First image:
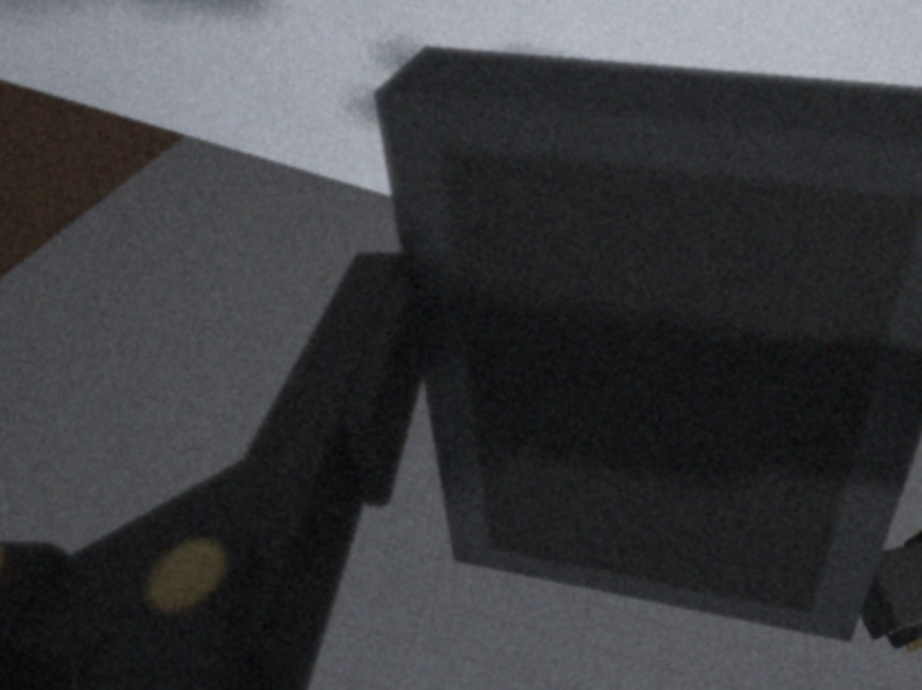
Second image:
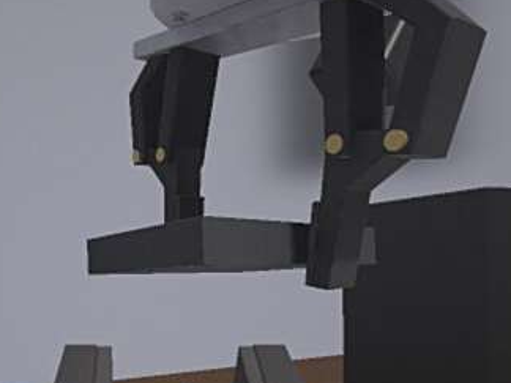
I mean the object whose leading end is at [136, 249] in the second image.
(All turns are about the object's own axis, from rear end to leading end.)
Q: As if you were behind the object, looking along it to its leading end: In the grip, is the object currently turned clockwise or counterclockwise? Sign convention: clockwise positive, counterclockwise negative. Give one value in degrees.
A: 11
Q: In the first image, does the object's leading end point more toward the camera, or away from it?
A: Away
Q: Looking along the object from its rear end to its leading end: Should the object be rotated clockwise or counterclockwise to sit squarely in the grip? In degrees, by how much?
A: 11 degrees counterclockwise
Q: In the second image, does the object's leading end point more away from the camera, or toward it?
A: Toward
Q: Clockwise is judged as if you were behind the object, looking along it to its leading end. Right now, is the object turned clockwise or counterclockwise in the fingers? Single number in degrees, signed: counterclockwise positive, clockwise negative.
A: -11
